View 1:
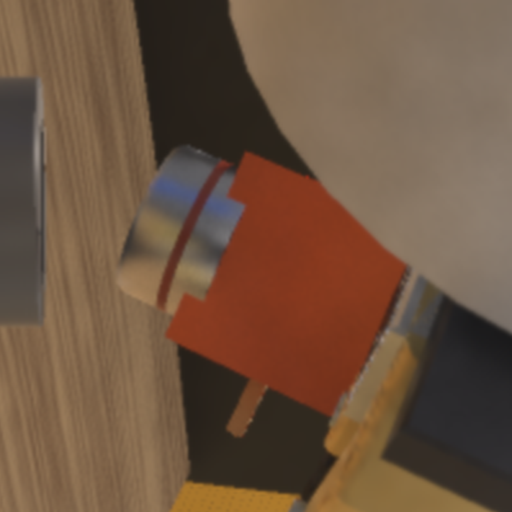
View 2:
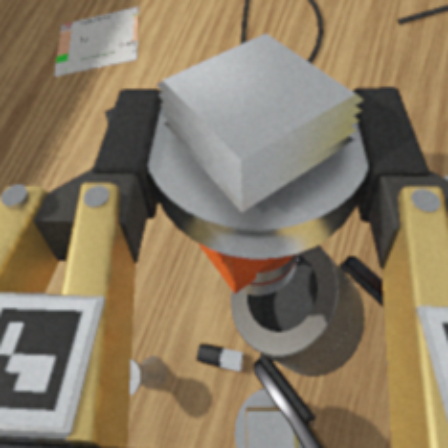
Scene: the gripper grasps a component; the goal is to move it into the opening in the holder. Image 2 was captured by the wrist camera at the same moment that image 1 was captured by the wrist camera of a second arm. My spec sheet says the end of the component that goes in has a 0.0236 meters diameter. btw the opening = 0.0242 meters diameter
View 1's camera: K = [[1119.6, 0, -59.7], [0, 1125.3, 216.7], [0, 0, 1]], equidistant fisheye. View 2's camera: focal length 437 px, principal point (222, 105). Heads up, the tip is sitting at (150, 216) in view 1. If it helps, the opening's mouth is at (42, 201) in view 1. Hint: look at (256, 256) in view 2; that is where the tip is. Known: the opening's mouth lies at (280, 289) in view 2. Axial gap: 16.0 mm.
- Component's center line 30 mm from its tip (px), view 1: (334, 301)
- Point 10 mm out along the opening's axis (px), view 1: (111, 200)
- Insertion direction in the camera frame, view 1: [-0.99, 0.01, 0.12]
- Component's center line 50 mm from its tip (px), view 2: (255, 138)
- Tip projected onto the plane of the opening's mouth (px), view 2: (280, 277)
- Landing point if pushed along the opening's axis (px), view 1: (43, 217)
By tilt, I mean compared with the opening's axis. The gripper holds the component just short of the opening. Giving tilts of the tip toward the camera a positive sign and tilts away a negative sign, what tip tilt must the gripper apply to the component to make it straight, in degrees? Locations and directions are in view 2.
+19°
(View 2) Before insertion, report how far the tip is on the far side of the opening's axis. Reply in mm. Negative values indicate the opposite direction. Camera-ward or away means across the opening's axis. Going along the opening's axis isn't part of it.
2.6
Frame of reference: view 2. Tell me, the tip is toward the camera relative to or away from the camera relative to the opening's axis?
Away
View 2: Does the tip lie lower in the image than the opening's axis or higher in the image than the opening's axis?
Higher
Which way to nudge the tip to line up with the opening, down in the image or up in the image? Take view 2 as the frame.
Down
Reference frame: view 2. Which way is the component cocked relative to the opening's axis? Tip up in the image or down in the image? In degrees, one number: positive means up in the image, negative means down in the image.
-22
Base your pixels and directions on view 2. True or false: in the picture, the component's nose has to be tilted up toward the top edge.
True
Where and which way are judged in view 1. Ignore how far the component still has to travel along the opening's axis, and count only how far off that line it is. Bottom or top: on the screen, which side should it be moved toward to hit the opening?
top
